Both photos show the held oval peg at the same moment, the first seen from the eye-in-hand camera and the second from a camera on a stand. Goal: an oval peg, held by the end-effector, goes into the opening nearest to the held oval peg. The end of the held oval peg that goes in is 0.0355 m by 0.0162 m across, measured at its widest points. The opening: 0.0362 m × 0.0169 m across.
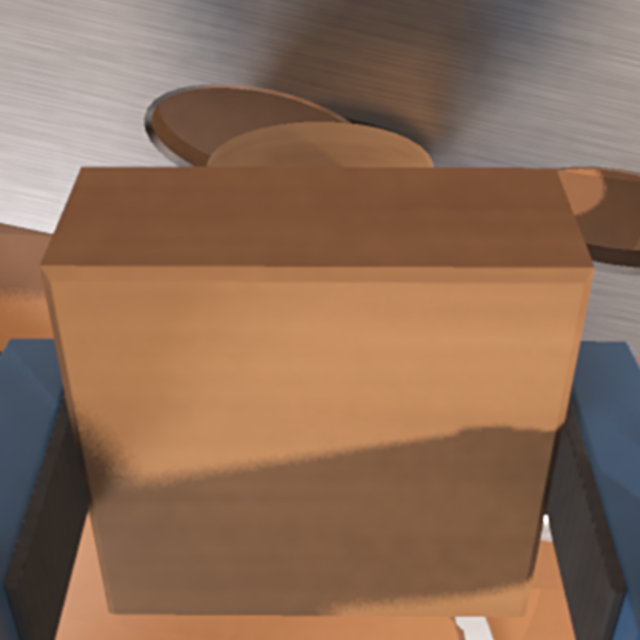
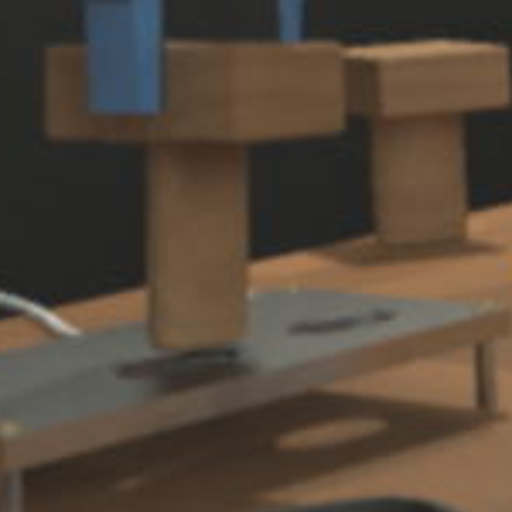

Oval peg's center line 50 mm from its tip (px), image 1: [317, 363]
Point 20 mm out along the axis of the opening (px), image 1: [245, 205]
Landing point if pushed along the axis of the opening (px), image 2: [199, 356]
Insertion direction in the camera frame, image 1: [0.08, -0.59, 0.80]
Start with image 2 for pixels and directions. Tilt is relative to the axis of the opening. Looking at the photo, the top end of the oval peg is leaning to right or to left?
right
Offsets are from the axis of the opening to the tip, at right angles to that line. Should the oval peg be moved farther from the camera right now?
No
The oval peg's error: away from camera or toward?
Away from the camera.
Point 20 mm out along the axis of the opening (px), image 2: [166, 275]
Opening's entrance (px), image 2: [170, 363]
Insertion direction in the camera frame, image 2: [0.06, 1.00, -0.01]
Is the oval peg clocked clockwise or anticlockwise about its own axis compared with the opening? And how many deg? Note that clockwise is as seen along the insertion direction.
Anticlockwise, 12 deg
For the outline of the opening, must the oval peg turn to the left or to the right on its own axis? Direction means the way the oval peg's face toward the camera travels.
Left
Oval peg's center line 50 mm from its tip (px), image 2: [197, 123]
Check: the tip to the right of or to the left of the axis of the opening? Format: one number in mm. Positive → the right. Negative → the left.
6.7
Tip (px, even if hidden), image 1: [320, 165]
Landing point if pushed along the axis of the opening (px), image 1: [321, 156]
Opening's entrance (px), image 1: [261, 144]
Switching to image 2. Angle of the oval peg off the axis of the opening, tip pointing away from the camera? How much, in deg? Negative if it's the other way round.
-3
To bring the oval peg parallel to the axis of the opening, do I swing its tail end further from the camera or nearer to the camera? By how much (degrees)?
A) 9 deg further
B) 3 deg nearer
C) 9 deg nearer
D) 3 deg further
B
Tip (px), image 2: [199, 342]
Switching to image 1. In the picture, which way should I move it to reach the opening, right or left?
left
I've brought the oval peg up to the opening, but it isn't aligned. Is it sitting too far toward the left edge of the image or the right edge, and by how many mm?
The right edge, 9.7 mm
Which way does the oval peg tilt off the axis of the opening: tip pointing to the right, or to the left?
Left
